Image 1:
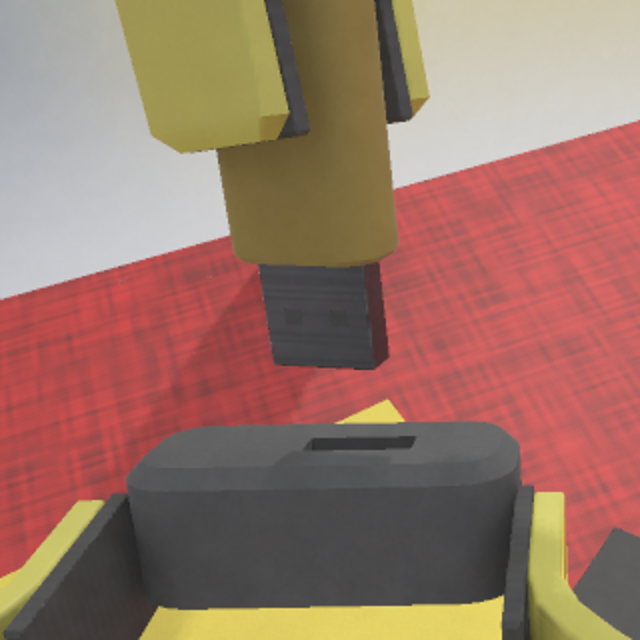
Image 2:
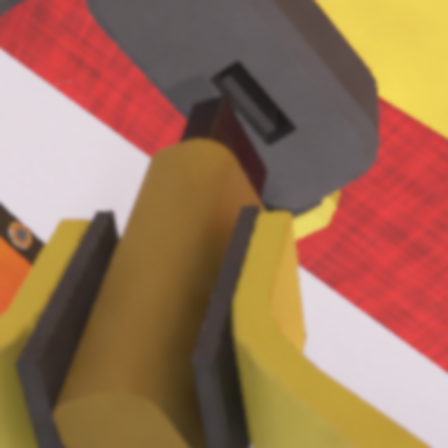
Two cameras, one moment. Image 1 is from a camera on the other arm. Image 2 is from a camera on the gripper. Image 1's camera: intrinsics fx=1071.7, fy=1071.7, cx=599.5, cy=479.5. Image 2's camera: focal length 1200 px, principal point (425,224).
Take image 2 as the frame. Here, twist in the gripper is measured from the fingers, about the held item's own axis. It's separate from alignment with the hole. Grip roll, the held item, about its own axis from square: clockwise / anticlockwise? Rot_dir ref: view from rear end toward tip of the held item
anticlockwise
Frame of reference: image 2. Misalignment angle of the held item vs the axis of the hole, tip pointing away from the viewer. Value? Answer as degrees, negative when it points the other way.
-4
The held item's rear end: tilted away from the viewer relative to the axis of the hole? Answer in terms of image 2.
yes
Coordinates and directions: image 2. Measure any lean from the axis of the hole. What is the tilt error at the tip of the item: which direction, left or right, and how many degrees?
Right, 4°
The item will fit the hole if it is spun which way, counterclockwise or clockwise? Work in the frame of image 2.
counterclockwise
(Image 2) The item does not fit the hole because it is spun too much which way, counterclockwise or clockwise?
clockwise
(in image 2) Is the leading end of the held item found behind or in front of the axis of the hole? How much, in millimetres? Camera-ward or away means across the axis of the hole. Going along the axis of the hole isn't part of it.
1 mm in front
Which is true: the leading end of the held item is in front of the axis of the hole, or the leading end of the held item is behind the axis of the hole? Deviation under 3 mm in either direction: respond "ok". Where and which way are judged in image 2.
ok
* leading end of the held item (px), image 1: (332,361)
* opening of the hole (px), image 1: (360,443)
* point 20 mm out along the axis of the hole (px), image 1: (343,267)
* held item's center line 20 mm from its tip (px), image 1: (307,177)
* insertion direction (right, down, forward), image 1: [0.02, 0.94, 0.34]
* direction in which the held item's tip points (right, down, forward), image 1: [0.02, 0.90, 0.43]
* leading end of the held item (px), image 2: (231,137)
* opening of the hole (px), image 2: (253,104)
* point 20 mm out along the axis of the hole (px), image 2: (240,193)
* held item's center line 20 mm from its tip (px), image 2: (199,244)
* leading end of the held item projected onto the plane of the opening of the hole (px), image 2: (238,96)
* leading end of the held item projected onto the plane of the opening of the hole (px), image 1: (341,446)
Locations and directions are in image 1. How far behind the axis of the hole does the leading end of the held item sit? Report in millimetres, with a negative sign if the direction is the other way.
0
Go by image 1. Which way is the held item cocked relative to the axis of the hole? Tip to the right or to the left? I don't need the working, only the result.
right
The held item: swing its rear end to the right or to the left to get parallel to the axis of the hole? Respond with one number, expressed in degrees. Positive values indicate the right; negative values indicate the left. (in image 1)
2
